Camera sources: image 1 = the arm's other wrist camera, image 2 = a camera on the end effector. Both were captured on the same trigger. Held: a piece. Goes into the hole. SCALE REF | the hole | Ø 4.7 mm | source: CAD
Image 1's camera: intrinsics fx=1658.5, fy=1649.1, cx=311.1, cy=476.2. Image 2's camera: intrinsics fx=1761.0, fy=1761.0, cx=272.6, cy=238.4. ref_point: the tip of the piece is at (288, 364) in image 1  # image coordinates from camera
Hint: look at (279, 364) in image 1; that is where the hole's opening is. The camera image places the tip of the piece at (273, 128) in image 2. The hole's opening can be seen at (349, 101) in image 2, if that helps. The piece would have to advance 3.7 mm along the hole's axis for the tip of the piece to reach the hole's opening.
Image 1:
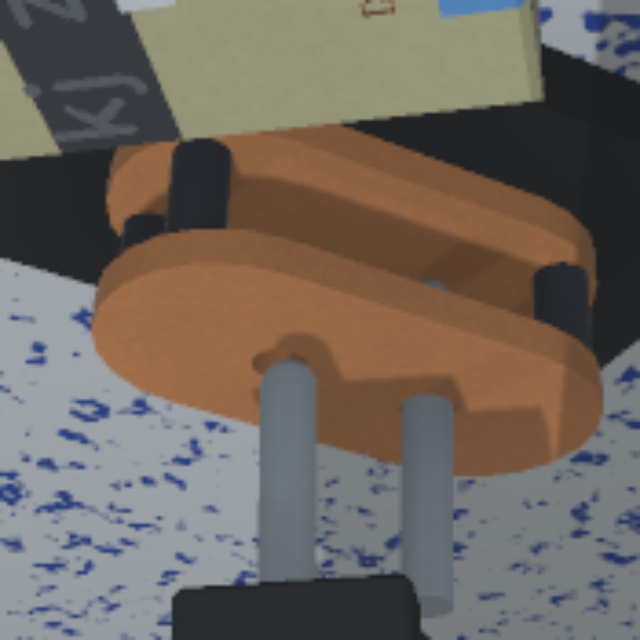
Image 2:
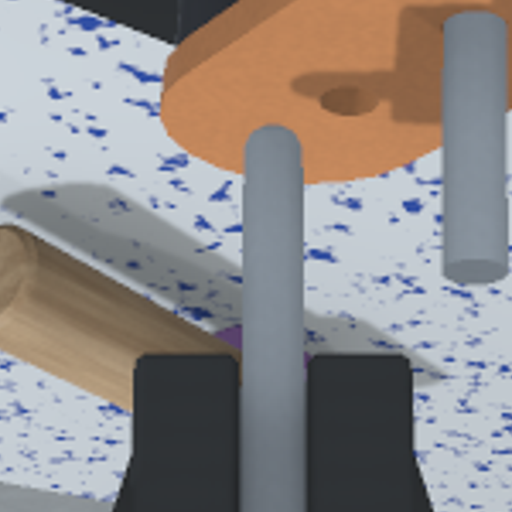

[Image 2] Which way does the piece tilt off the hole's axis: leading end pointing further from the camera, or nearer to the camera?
Further
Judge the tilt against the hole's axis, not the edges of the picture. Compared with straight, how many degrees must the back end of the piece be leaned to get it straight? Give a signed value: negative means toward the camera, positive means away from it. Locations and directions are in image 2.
+1.8°
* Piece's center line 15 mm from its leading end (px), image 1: (287, 534)
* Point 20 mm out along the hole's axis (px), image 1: (267, 578)
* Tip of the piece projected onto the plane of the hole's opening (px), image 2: (275, 85)
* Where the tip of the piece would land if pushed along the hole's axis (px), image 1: (290, 325)
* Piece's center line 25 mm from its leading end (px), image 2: (273, 439)
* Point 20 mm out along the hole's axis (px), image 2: (341, 340)
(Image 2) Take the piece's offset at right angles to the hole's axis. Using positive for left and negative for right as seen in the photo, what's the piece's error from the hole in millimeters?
+5.8 mm
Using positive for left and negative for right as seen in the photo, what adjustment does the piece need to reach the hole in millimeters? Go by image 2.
-5.8 mm
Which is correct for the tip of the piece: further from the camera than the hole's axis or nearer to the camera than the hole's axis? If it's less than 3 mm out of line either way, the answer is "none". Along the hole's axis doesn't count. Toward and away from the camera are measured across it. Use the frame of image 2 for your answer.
none
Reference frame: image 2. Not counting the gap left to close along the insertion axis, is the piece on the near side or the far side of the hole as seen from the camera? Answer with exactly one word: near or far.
near
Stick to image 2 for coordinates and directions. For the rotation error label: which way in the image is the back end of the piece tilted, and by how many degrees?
Right, 2.6°
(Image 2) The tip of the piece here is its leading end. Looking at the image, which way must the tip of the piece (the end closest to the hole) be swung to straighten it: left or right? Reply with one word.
right
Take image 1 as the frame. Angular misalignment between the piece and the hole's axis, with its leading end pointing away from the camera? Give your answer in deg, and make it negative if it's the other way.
-2.2
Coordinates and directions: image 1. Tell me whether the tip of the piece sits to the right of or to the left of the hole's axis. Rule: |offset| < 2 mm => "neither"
neither
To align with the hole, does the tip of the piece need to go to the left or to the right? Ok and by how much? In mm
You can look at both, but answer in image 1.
Left, 0.8 mm
